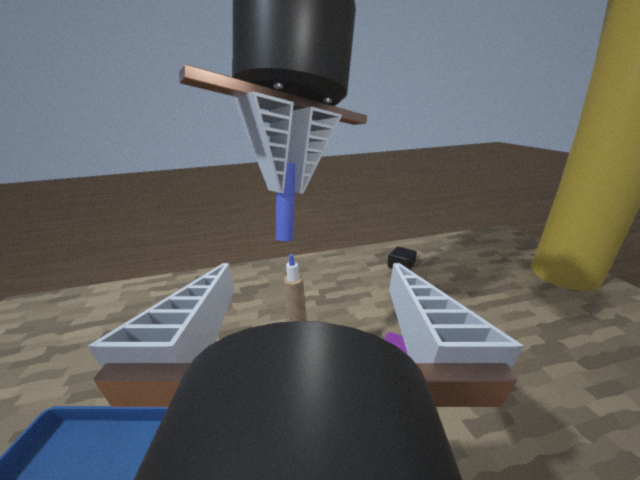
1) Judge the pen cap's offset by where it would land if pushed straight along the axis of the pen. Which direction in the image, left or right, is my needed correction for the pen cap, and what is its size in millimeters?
Right, 3.2 mm

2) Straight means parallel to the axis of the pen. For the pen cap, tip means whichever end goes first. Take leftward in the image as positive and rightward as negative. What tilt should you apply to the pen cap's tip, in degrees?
-7.2°

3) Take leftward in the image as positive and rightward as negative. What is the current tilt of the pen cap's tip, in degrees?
7.2°

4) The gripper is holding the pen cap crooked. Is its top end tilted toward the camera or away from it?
away

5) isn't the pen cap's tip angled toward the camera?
yes

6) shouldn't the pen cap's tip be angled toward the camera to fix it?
no
